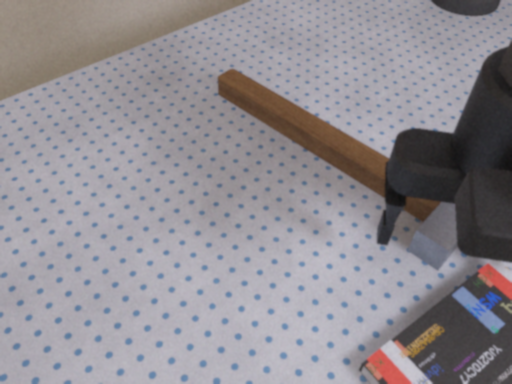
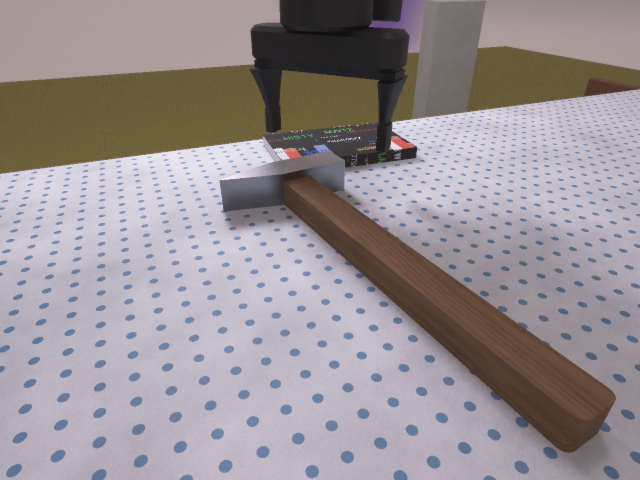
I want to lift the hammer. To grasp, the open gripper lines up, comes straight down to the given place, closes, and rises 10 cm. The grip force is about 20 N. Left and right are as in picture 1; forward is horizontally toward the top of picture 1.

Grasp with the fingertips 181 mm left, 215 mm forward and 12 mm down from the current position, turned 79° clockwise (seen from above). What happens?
The fingers miss it, and close on air.
